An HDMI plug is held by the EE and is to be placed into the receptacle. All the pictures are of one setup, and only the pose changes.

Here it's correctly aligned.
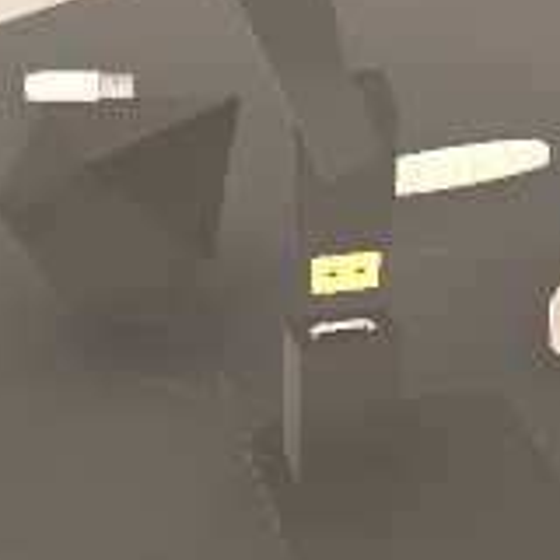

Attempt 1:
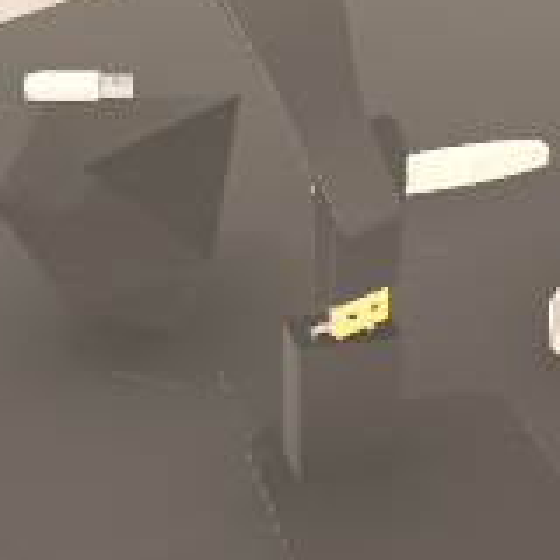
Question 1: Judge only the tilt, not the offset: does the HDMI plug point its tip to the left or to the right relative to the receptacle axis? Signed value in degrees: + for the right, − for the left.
-1

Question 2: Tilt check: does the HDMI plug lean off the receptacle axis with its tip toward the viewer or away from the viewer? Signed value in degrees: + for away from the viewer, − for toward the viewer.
2

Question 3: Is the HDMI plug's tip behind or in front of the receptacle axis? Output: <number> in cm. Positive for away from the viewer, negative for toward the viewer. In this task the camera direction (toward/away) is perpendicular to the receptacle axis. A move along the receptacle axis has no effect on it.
0.09
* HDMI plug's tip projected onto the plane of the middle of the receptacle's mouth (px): (356, 325)
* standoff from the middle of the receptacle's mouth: 0.03 cm

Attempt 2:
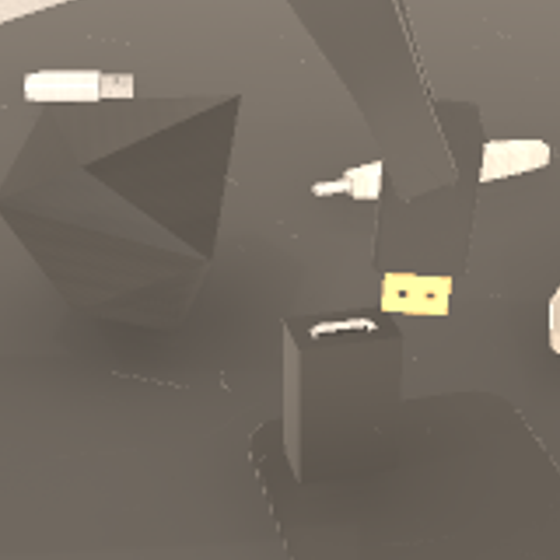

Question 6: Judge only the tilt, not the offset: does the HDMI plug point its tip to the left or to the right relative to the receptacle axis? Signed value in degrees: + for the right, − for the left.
-5

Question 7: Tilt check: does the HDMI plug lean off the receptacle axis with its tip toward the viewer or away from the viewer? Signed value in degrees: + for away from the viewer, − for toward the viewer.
-9

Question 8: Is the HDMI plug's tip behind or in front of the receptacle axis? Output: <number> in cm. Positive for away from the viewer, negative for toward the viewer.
0.56
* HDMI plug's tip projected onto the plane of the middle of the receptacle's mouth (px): (412, 317)
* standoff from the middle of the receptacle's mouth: 0.18 cm

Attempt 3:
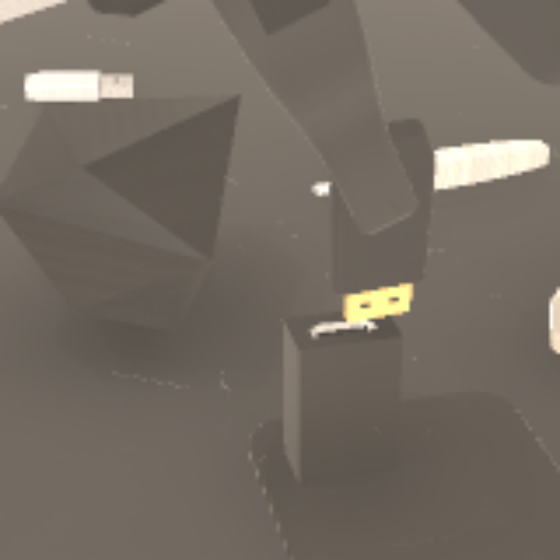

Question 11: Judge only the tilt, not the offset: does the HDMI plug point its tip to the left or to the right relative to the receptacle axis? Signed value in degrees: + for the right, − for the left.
-1

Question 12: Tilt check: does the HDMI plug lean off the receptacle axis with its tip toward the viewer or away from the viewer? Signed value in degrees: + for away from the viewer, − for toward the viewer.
11

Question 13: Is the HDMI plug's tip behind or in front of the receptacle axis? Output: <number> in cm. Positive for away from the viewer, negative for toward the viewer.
0.15
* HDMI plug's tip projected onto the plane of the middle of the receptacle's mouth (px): (374, 324)
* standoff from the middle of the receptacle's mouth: 0.33 cm

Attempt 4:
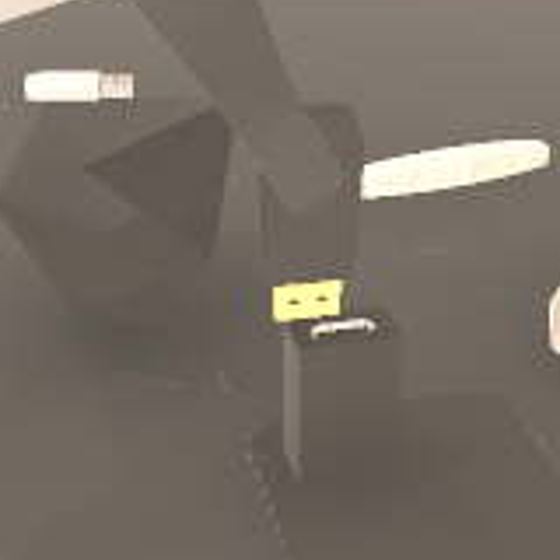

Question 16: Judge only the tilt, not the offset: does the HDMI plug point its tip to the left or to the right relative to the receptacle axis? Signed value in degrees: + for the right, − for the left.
-3

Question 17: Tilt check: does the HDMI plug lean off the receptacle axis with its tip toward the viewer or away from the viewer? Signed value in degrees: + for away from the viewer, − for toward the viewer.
0

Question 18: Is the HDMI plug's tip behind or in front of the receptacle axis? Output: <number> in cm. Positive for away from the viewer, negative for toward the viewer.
-0.09
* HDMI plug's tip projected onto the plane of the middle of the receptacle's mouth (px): (304, 329)
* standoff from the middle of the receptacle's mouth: 0.39 cm

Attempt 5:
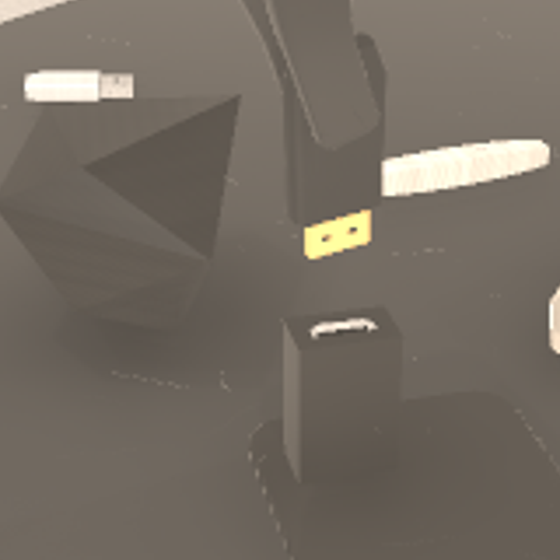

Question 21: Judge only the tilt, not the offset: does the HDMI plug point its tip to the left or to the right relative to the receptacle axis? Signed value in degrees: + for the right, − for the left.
1

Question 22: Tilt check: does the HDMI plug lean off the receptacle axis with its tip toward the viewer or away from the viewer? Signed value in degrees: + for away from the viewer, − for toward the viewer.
8

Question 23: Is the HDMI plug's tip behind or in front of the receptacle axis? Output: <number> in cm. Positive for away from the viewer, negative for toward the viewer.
0.53
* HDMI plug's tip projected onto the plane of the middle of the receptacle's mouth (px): (333, 315)
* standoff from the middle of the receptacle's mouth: 1.67 cm

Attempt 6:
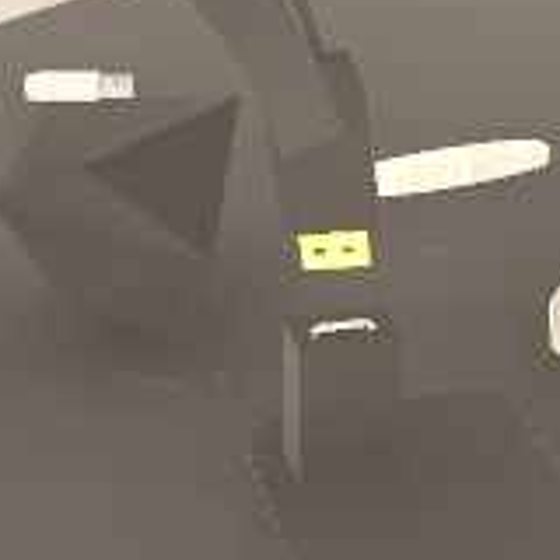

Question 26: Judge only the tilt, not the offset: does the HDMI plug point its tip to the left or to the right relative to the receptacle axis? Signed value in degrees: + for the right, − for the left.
7

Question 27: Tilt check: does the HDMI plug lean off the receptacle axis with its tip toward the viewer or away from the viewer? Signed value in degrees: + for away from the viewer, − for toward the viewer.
2

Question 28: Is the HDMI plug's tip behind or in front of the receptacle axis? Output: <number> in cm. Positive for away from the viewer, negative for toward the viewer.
0.52
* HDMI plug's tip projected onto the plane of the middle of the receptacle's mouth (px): (336, 315)
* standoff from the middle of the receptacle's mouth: 1.27 cm
